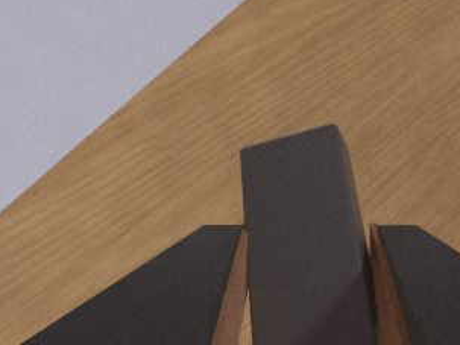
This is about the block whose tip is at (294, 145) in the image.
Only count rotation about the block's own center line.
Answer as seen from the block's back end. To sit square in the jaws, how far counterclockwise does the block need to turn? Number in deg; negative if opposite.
-16.3
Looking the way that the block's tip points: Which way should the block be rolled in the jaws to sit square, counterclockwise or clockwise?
Clockwise
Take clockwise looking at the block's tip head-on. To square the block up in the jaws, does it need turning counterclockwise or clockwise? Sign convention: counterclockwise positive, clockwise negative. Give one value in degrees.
16.3
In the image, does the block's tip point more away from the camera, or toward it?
Away
